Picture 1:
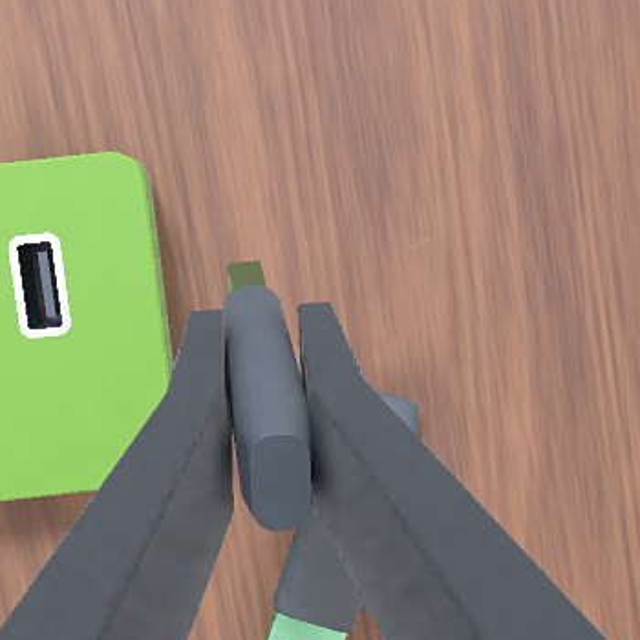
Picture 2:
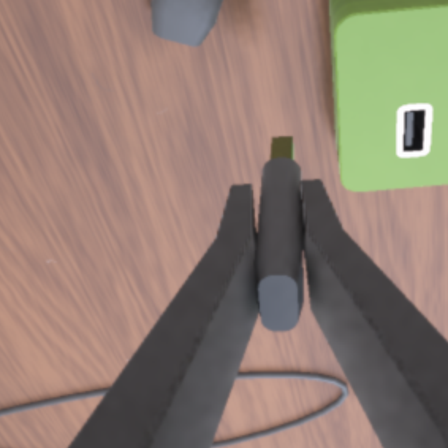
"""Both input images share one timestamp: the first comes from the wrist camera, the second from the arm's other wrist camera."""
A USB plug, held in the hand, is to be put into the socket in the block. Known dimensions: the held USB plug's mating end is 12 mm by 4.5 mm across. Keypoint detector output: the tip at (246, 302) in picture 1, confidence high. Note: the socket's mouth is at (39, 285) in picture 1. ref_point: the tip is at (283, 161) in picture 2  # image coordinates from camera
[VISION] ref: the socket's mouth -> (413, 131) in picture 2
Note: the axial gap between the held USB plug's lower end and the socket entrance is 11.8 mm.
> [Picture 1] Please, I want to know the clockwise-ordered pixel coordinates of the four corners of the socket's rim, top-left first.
(16, 244), (51, 240), (63, 326), (28, 330)

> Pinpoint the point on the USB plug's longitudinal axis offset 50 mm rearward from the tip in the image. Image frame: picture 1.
(280, 482)

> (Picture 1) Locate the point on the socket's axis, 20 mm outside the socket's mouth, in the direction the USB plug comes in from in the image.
(15, 297)

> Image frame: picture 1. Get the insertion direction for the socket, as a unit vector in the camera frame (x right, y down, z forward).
[-0.04, -0.15, 0.99]

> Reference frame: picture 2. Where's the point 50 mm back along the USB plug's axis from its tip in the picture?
(278, 302)

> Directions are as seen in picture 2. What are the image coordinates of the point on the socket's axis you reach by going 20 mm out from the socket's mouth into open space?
(428, 192)

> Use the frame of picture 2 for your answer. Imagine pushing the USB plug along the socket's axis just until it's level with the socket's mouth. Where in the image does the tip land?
(281, 126)

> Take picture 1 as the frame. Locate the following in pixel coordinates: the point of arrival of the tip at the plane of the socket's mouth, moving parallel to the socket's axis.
(245, 295)

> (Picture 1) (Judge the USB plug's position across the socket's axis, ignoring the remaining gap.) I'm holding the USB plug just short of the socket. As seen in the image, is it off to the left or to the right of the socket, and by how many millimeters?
To the right, 30 mm

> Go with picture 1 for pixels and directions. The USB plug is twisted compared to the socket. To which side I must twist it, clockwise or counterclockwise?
Counterclockwise

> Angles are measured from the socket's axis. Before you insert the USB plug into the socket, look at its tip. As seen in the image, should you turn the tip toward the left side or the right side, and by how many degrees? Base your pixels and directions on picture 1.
The right side, 3 degrees

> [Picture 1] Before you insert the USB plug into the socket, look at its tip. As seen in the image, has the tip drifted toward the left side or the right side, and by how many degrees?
The left side, 3 degrees

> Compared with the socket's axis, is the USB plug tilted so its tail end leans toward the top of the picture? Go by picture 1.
No

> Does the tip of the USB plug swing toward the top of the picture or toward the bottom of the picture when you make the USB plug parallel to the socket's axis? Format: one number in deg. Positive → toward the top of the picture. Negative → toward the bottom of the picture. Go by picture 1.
-16

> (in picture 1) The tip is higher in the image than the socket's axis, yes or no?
No

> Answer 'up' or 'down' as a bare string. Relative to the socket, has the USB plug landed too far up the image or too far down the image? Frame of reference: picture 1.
down
